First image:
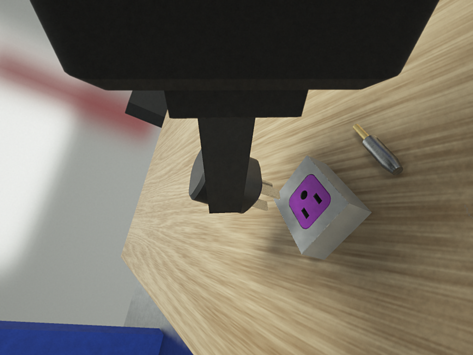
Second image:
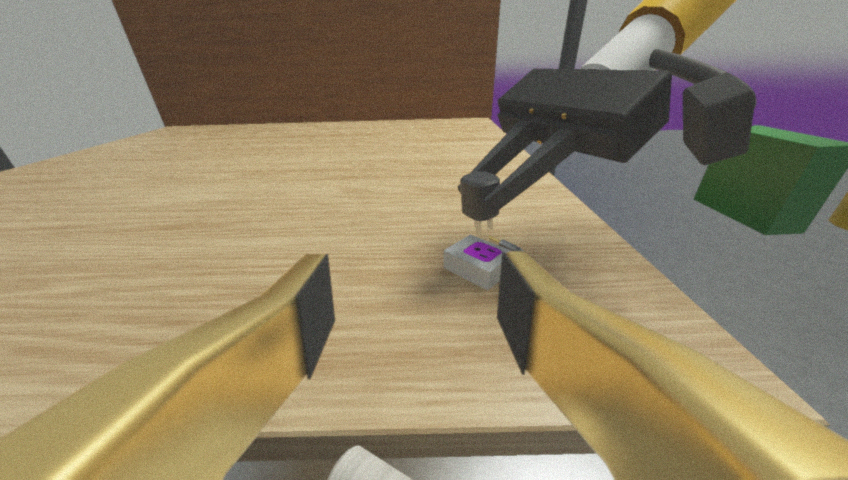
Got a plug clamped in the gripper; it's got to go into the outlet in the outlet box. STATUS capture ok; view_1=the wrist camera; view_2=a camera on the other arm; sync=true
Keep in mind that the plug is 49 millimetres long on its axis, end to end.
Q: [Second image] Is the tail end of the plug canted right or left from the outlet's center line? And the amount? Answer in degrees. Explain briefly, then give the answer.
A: Tip at (480, 228)
30 mm back along its center line: (480, 198)
If it were straight, that would be at (483, 197)
The difference has a component of 2.9 px left
At about 1.19 px/mm, that's 2.9 / 1.19 = 2.4 mm
Its tail end leans asin(2.4 / 30) = 5° that way, so its tip points right
=> 5 deg left
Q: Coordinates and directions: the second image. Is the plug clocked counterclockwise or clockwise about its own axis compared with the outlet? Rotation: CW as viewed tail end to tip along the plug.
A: Clockwise
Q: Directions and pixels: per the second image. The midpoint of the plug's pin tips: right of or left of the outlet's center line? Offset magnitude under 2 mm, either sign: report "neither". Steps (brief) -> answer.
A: Tip at (480, 228), outlet at (482, 251)
Gap along the axis ≈ 25.6 mm
Pushed straight in, it lands at (478, 252)
Its miss has a component of 3.6 px left
Scale that way ≈ 1.08 px/mm
Offset = 3.6 / 1.08 = 3.3 mm
=> Left
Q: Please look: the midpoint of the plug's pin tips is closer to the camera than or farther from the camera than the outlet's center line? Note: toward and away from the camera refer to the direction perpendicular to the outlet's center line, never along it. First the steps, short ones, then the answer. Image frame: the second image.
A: The second image: tip at (480, 228), outlet at (482, 251)
The first image: tip at (272, 194), outlet at (307, 200)
Let g be the gap along the axis, d the offset away from the second image's camera, and s the offset to the right in the second image
s ≈ -3.3 mm
In the second image it looks 19.9 mm out along the axis: 0.85 g + 0.53 d = 19.9
In the first image it looks 3.7 mm across the axis (down is positive): -0.99 d - 0.11 s = 3.7
Solving: g = 25.5 mm, d = -3.4 mm
=> Closer
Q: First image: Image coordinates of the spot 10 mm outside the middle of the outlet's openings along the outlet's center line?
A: (296, 196)
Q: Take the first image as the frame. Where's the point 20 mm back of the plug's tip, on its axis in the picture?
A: (243, 184)
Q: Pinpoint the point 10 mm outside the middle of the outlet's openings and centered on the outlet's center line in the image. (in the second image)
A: (483, 242)
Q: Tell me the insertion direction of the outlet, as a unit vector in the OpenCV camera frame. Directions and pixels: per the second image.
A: [0.02, 0.86, 0.50]
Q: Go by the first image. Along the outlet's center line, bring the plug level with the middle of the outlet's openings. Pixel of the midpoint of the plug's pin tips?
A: (302, 204)
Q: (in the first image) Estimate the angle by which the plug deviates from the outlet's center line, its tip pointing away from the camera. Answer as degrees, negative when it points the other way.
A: -5
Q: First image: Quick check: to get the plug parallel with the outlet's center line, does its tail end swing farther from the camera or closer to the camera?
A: Closer
